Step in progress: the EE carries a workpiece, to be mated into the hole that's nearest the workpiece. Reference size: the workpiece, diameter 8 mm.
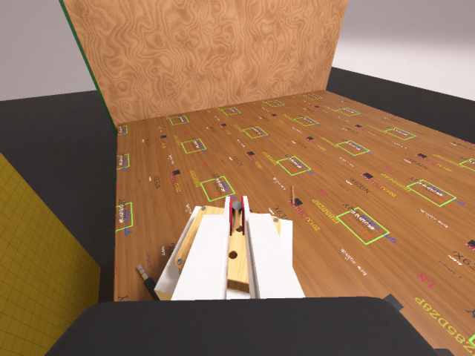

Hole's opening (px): (239, 228)
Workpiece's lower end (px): (236, 224)
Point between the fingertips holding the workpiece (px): (236, 208)
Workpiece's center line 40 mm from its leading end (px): (236, 206)
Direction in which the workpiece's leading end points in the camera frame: [-0.02, 0.58, 0.82]
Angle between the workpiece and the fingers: 48°
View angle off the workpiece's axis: 22°
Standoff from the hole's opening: 9 mm
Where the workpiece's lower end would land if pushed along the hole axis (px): (236, 230)
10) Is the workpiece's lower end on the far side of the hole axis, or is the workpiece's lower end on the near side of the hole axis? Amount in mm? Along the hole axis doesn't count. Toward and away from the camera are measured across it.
Near side, 2 mm
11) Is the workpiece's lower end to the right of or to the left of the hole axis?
Left
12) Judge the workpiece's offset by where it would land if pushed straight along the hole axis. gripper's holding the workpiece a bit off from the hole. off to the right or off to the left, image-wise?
to the left
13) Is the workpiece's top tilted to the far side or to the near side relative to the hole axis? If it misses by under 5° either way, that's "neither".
Near side
